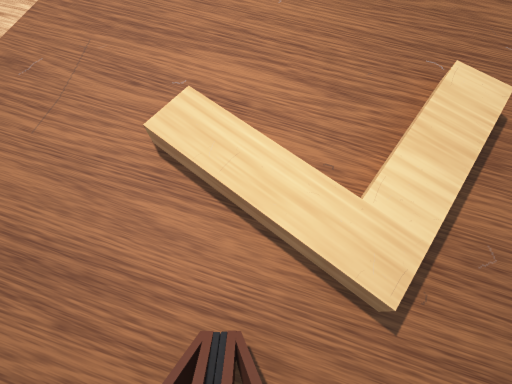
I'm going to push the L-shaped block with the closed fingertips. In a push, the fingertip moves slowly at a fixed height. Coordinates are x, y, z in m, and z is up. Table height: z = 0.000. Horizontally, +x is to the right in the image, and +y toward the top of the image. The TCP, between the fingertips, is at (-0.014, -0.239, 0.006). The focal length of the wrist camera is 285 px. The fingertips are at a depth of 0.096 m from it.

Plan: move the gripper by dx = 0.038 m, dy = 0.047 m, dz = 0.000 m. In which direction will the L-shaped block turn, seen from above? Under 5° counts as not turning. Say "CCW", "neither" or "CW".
neither
